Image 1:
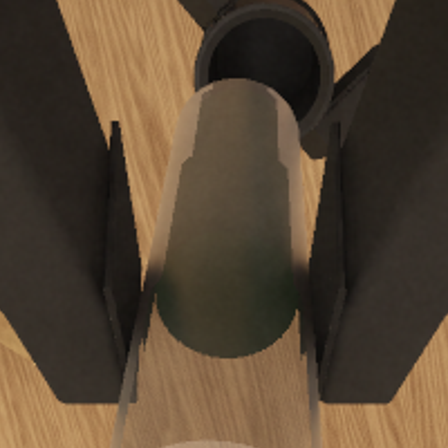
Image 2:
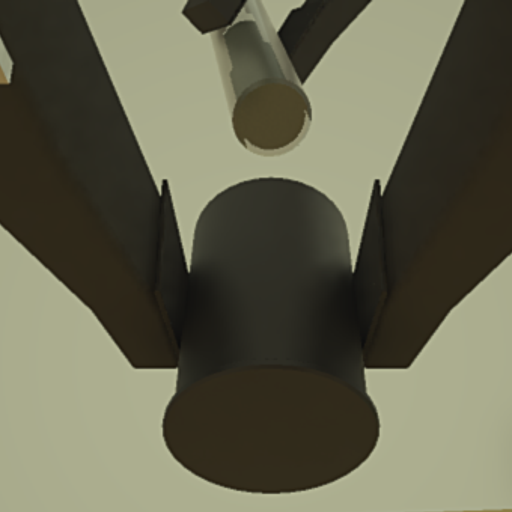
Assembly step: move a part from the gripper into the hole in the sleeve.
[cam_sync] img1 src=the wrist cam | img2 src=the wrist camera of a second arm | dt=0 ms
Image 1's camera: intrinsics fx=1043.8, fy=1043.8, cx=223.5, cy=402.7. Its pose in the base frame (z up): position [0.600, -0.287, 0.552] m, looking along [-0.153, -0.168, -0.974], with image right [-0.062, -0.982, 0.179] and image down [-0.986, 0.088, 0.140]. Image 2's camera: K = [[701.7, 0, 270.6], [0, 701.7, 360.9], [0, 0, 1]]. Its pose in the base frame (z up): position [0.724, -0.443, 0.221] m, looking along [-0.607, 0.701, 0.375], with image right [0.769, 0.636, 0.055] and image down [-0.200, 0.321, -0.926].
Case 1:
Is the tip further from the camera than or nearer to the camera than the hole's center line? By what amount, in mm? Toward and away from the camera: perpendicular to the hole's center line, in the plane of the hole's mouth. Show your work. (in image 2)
Tip at [272, 120], hole at [271, 242]
Gap along the axis ≈ 62.2 mm
Pushed straight in, it lands at [273, 263]
Its miss has a component of 20.9 px further from the camera
Scale that way ≈ 3.54 px/mm
Offset = 20.9 / 3.54 = 5.9 mm
Answer: further, 5.9 mm
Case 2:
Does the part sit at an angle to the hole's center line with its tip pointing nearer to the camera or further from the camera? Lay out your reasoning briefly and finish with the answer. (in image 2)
Tip at [272, 120]
50 mm back along its center line: [251, 60]
If it were straight, that would be at [272, 41]
The difference has a component of 17.5 px further from the camera
At about 2.99 px/mm, that's 17.5 / 2.99 = 5.9 mm
Its rear end leans asin(5.9 / 50) = 7° that way, so its tip points nearer to the camera
Answer: nearer
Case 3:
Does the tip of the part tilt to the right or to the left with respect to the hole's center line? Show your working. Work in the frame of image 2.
Tip at [272, 120]
50 mm back along its center line: [251, 60]
If it were straight, that would be at [272, 41]
The difference has a component of 21.2 px to the left
At about 3.0 px/mm, that's 21.2 / 3.0 = 7.1 mm
Its rear end leans asin(7.1 / 50) = 8° that way, so its tip points to the right
Answer: right
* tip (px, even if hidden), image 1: [236, 138]
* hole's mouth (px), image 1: [264, 78]
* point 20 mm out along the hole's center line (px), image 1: [263, 89]
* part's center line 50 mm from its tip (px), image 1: [228, 261]
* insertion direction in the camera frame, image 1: [0.04, -0.40, 0.91]
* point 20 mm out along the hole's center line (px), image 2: [271, 189]
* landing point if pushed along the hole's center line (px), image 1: [243, 94]
